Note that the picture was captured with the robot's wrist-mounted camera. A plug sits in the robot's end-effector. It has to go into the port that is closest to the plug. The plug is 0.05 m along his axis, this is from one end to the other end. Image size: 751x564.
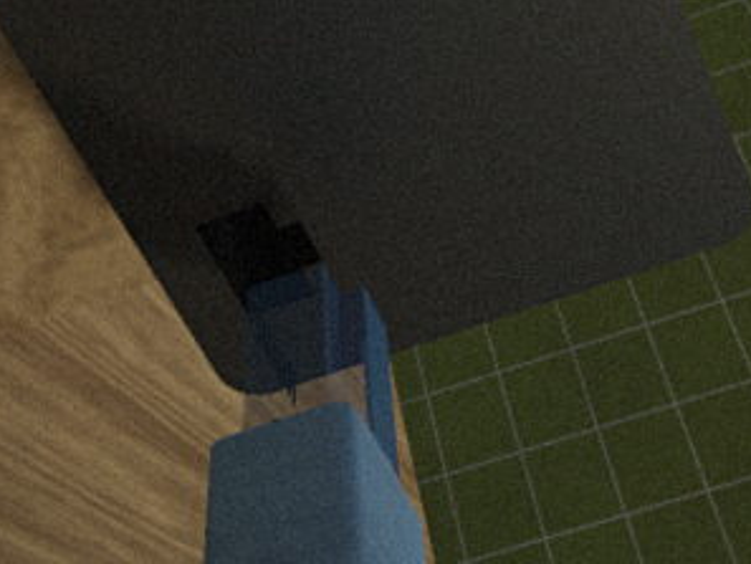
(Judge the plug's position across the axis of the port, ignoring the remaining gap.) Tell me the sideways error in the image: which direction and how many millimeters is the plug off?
Right, 4.9 mm

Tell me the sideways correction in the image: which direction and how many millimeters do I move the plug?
Left, 4.9 mm

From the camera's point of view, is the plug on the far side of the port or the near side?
The near side

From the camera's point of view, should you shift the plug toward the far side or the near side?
The far side
